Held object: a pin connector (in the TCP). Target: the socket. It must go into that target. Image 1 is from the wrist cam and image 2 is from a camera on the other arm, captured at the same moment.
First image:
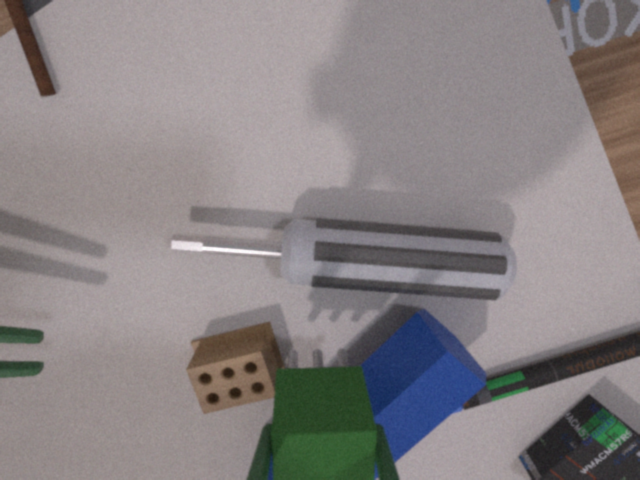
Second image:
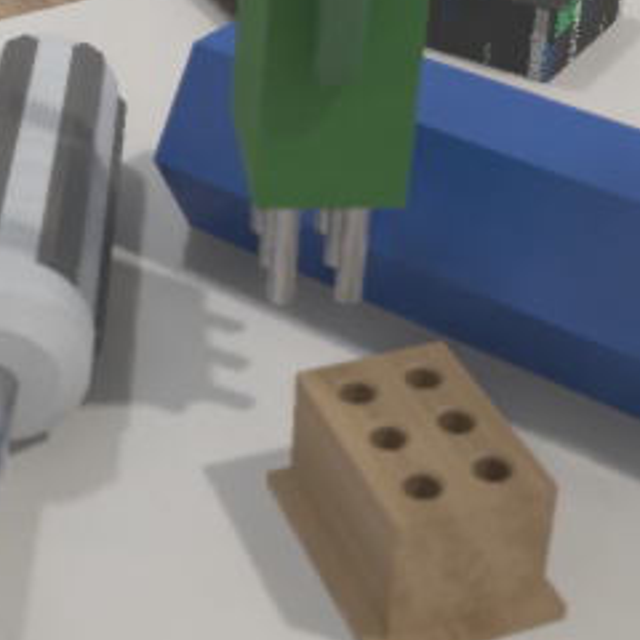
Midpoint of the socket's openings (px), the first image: [231, 383]
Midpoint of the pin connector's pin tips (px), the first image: [317, 363]
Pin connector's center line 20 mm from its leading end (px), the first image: [320, 404]
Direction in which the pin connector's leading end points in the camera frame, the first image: [-0.05, -0.31, 0.95]
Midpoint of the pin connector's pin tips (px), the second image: [304, 261]
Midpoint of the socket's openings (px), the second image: [422, 427]
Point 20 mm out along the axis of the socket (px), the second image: [438, 269]
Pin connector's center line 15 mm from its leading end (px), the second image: [314, 150]
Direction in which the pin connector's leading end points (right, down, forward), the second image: [-0.08, 0.91, 0.41]
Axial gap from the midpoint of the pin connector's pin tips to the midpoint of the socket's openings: 2.2 mm
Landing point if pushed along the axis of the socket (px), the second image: [303, 276]
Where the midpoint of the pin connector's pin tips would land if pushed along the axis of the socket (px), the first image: [317, 360]

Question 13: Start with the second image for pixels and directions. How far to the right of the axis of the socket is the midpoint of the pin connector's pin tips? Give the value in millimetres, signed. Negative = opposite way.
-14.8

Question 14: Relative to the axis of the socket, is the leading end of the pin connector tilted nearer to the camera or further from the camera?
Nearer

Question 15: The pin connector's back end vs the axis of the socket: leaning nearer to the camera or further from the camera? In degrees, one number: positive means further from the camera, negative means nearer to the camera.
2

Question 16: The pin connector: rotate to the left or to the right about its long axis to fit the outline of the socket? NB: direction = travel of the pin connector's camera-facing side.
Right

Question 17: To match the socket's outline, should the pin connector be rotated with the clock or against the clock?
against

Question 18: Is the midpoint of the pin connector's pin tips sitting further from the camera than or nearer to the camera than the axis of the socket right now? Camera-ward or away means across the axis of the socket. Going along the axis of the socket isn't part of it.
Further
